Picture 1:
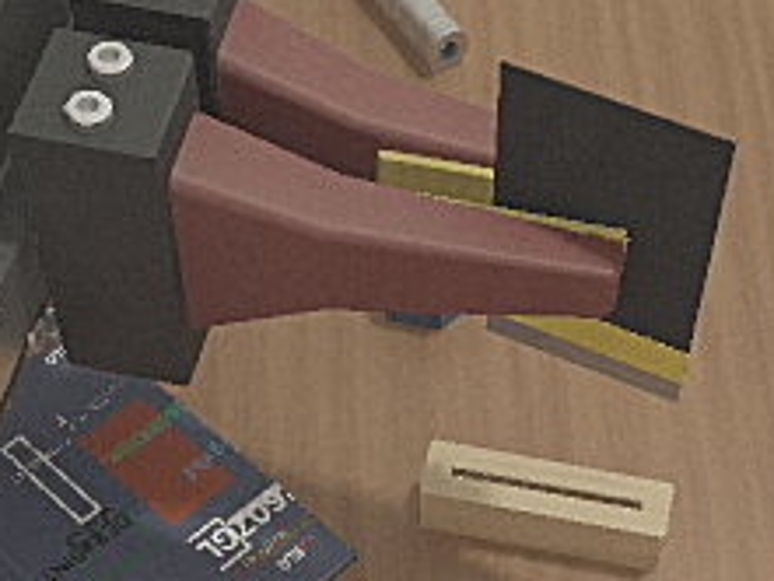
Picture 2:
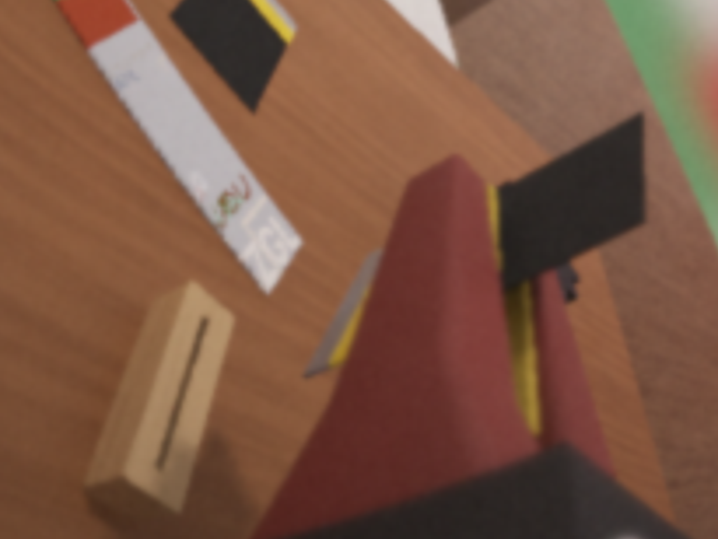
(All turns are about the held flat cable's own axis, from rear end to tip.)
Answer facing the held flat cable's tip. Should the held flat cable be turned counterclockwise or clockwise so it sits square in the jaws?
clockwise
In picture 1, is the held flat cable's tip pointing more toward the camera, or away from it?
away
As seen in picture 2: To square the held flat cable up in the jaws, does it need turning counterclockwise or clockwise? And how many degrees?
counterclockwise, 15°
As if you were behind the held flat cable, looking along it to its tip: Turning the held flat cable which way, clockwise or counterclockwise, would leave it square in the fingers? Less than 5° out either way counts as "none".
counterclockwise
